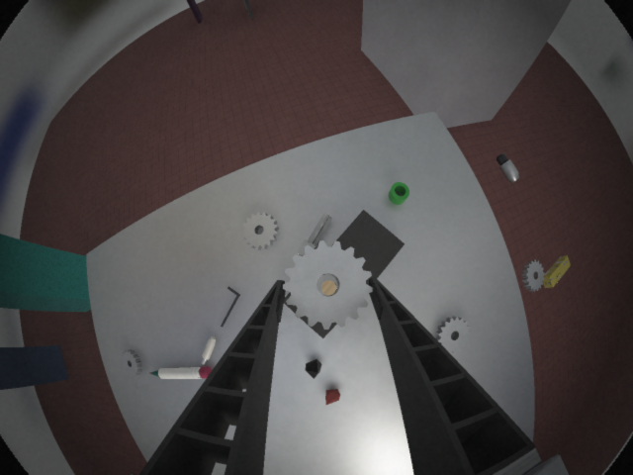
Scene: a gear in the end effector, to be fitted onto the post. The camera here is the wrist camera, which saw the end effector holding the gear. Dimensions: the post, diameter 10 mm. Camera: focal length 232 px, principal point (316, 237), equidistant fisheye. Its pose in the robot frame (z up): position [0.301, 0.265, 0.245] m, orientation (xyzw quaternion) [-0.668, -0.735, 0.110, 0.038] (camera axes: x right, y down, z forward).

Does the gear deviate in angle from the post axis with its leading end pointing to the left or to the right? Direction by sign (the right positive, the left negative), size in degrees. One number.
-5.6
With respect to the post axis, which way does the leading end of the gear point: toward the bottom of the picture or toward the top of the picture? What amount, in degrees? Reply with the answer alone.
0.2° down
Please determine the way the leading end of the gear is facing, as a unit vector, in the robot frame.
[0.01, -0.10, -1.00]
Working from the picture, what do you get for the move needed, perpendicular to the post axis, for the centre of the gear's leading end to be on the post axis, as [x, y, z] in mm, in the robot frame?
[1.5, -0.6, 0.0]
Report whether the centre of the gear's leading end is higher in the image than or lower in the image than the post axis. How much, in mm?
1 mm higher
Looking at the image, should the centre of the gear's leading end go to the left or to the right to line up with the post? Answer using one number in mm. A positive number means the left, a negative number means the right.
1
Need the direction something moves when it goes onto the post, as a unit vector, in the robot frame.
[0.00, 0.00, -1.00]
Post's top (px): (328, 287)
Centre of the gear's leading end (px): (327, 285)
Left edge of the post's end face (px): (321, 287)
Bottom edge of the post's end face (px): (328, 295)
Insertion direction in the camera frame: [0.09, 0.21, 0.97]
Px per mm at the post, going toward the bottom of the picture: 1.5
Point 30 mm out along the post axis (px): (326, 287)
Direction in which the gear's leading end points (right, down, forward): [-0.01, 0.22, 0.98]
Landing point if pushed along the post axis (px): (329, 285)
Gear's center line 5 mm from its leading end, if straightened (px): (326, 285)
